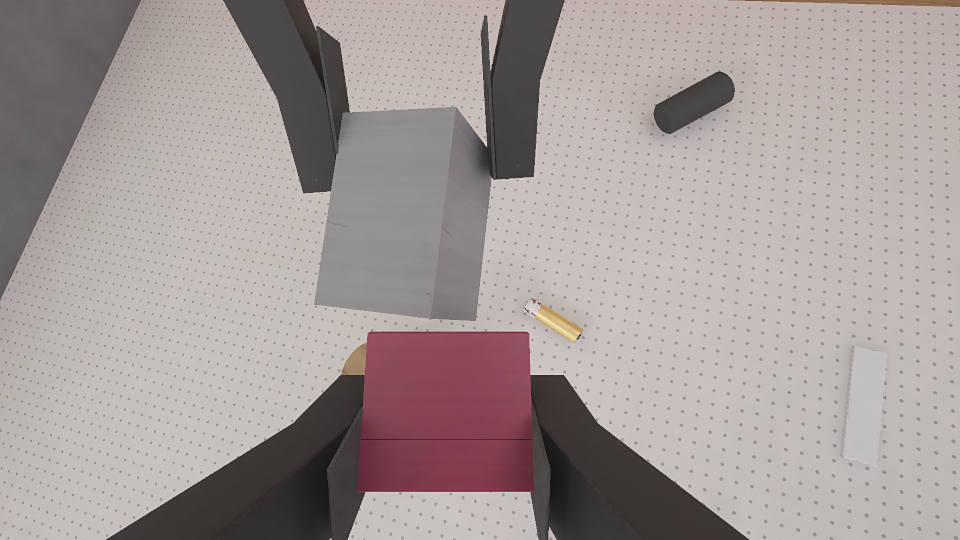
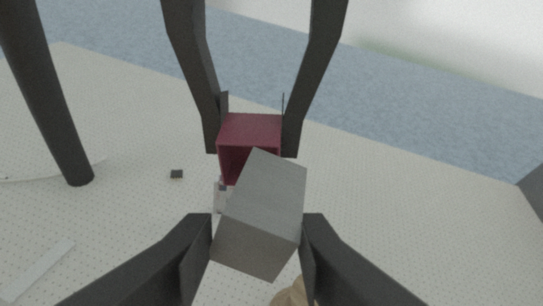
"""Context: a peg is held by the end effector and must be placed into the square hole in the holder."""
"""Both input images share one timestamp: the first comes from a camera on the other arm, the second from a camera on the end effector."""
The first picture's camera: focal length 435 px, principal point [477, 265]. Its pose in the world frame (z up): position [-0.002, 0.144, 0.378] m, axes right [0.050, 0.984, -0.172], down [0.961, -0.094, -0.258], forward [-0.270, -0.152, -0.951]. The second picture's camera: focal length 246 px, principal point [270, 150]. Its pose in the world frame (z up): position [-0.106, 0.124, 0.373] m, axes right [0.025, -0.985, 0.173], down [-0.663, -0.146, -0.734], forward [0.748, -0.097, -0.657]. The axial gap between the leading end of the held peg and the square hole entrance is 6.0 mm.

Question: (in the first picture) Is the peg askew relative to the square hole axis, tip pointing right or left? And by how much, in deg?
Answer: 5.3 deg left

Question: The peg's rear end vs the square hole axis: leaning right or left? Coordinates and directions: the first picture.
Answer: right

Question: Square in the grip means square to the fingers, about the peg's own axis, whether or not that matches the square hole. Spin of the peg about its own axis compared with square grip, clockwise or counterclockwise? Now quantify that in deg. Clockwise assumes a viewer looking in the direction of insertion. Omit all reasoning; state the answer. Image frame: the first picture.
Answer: 19.2 deg clockwise

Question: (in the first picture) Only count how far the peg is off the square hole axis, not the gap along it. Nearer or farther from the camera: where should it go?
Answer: nearer

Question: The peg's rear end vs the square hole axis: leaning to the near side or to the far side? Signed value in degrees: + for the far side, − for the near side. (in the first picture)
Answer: -9.3

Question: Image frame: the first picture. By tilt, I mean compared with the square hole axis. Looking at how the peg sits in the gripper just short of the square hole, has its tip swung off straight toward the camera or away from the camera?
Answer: Its tip has swung 9.3° away from the camera.

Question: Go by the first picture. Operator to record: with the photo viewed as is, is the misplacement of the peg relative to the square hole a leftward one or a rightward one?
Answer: Leftward

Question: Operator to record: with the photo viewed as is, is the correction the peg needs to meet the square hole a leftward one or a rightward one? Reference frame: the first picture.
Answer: Rightward

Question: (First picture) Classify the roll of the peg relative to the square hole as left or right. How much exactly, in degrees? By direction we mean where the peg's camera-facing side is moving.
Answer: 18.1 deg left

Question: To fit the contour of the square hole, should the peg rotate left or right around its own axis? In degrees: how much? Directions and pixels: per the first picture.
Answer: 18.1 deg right
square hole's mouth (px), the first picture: [452, 338]
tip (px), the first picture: [401, 313]
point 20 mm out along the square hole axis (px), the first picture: [454, 256]
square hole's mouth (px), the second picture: [248, 167]
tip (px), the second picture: [271, 177]
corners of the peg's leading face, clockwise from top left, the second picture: [253, 146], [307, 168], [286, 205], [238, 186]
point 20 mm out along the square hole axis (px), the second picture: [243, 197]
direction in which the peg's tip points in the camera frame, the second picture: [0.18, -0.52, 0.83]
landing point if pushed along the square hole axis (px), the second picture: [271, 169]
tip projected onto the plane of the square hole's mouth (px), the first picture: [400, 338]
